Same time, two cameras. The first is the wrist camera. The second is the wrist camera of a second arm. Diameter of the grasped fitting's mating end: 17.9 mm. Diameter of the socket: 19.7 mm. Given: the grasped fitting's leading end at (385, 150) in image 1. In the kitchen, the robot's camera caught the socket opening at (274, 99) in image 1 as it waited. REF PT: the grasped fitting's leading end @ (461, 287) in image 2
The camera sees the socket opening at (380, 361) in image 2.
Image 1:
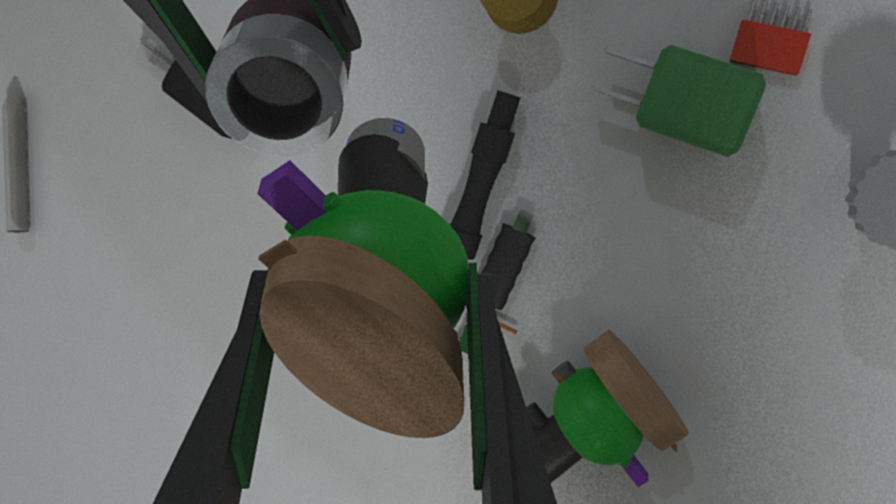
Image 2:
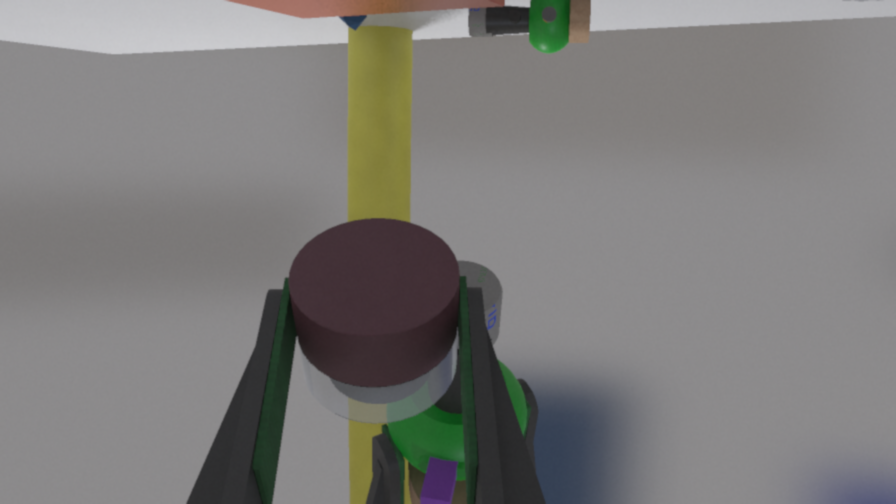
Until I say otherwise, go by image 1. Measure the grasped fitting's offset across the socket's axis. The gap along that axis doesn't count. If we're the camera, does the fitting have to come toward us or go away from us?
toward us
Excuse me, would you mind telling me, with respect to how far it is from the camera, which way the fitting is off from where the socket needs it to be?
Too far from the camera
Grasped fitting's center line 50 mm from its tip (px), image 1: (373, 302)
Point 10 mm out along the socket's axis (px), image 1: (267, 123)
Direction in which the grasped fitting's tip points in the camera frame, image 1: [-0.02, -0.64, 0.76]
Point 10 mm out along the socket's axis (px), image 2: (382, 392)
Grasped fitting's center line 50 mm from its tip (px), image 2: (456, 425)
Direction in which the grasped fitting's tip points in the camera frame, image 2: [0.02, -0.74, -0.67]
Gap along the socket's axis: 1 mm
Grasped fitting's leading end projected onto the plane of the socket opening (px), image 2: (461, 284)
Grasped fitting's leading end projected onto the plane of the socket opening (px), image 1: (385, 148)
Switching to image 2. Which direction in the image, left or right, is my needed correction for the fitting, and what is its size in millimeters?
Left, 17 mm
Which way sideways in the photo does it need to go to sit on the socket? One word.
left
